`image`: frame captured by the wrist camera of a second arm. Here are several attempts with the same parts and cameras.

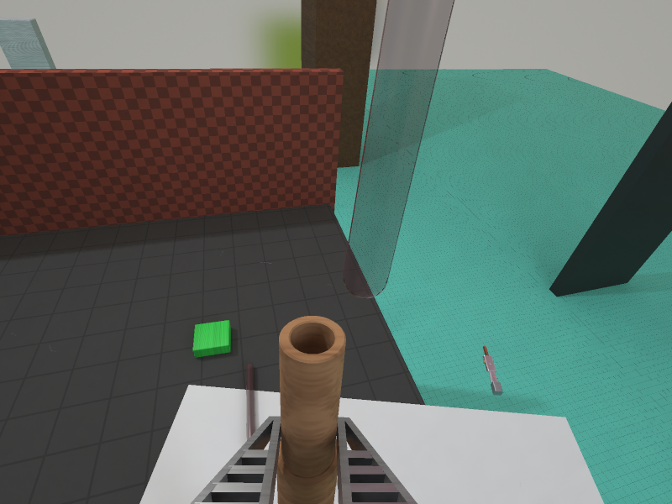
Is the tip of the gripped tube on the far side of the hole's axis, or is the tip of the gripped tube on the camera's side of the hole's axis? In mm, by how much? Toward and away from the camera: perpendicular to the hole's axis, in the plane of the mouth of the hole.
camera's side, 5.8 mm

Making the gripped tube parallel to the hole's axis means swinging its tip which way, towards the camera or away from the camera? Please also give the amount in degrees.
away, 1 degree
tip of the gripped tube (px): [361, 293]
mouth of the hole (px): [312, 336]
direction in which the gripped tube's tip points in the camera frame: [-0.13, 0.87, 0.47]
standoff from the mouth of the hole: 17.0 mm

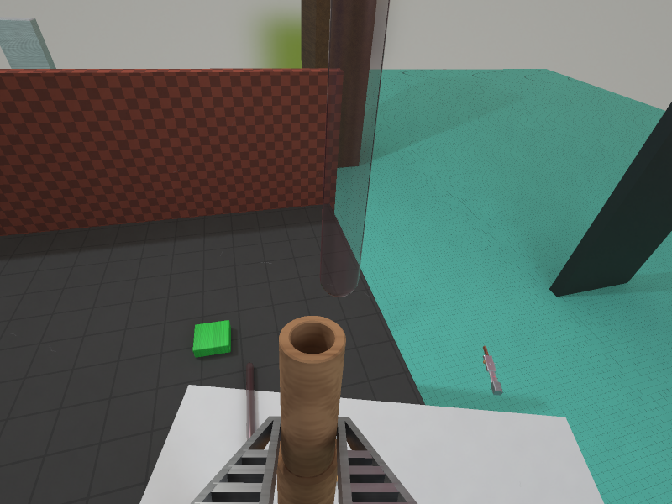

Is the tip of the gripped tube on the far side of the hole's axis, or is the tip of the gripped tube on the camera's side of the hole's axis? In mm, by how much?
far side, 2.0 mm

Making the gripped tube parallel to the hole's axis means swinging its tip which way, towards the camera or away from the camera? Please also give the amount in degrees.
towards, 2 degrees
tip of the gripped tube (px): [338, 292]
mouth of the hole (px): [312, 336]
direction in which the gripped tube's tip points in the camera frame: [-0.06, 0.85, 0.52]
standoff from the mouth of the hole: 11.1 mm

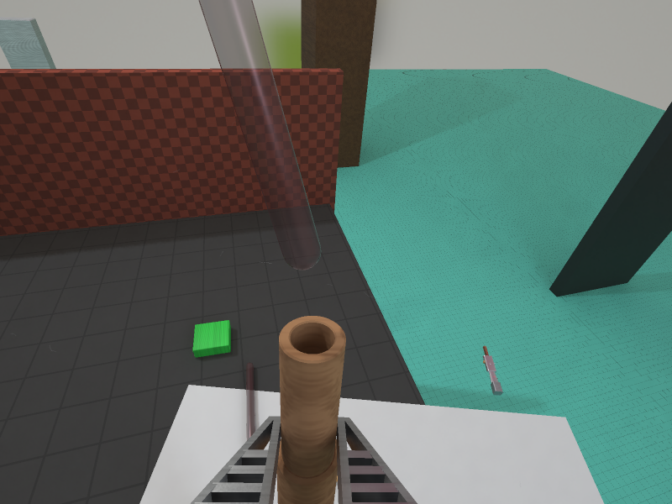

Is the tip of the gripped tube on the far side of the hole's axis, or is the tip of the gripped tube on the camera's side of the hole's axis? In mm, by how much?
far side, 5.3 mm

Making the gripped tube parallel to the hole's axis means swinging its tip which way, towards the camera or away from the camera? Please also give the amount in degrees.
away, 6 degrees
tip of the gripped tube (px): [306, 267]
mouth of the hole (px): [312, 336]
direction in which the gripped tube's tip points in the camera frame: [0.23, 0.88, 0.41]
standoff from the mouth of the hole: 15.0 mm

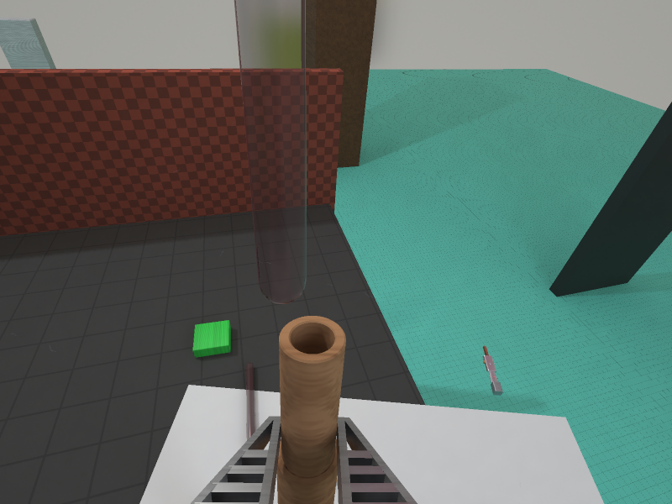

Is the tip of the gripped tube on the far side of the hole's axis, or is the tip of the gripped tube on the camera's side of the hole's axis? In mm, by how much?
camera's side, 7.9 mm

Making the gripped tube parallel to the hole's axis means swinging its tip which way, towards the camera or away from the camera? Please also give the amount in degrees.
towards, 1 degree
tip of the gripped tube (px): [283, 298]
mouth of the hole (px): [312, 336]
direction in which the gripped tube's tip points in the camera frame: [-0.04, 0.86, 0.51]
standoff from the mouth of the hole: 16.6 mm

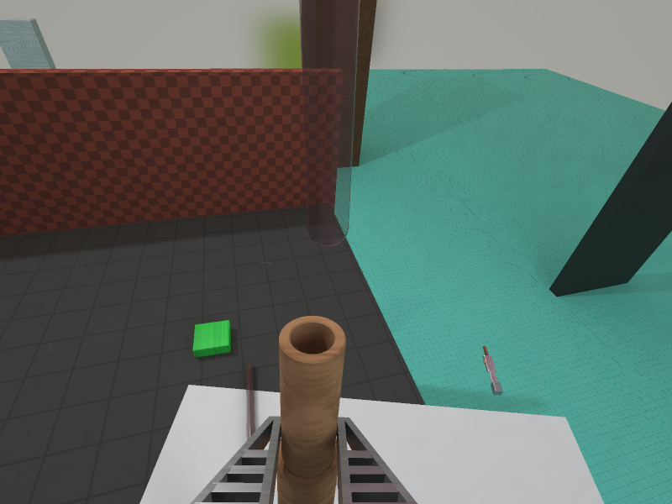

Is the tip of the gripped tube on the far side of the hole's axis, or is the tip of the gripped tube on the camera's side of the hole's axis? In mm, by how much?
far side, 4.1 mm

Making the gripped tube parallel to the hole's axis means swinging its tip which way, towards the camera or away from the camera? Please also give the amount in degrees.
towards, 8 degrees
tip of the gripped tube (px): [328, 242]
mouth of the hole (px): [312, 336]
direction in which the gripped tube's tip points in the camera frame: [-0.02, 0.80, 0.60]
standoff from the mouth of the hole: 22.0 mm

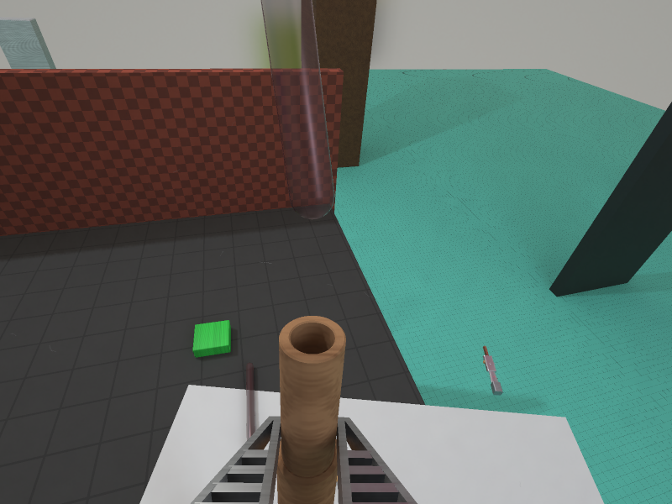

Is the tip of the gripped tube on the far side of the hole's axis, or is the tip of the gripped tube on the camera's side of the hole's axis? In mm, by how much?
camera's side, 0.2 mm

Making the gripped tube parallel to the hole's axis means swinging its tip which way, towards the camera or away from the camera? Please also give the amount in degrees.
away, 17 degrees
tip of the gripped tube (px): [315, 218]
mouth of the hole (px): [312, 336]
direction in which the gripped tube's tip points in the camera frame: [0.12, 0.97, 0.22]
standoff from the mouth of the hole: 29.0 mm

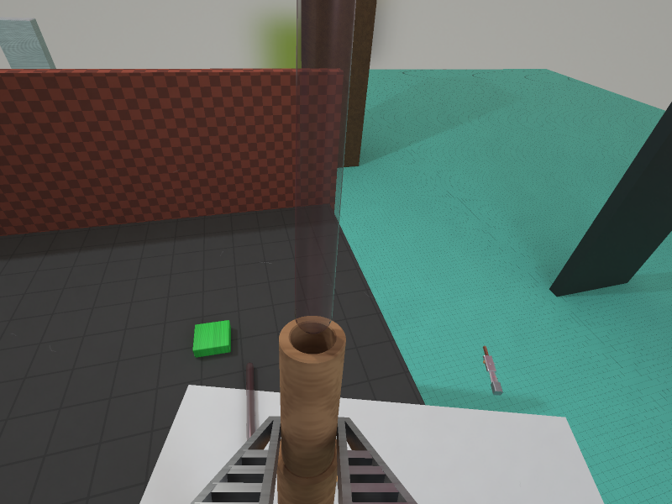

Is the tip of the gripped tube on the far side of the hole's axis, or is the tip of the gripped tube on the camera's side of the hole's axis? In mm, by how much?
0.0 mm

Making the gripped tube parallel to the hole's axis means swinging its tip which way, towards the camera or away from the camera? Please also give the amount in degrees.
0 degrees
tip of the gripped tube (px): [313, 328]
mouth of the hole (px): [312, 336]
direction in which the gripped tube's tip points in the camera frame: [-0.06, 0.87, 0.49]
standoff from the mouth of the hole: 2.3 mm

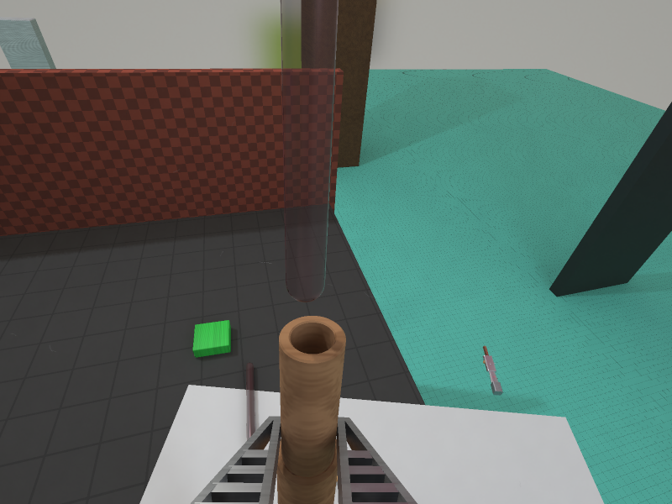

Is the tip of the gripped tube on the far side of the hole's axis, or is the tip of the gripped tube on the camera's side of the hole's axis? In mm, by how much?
far side, 1.2 mm

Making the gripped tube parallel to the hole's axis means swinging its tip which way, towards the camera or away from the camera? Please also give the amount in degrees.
0 degrees
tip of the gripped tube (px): [305, 298]
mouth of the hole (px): [312, 336]
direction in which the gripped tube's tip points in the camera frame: [-0.05, 0.87, 0.48]
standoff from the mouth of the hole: 9.8 mm
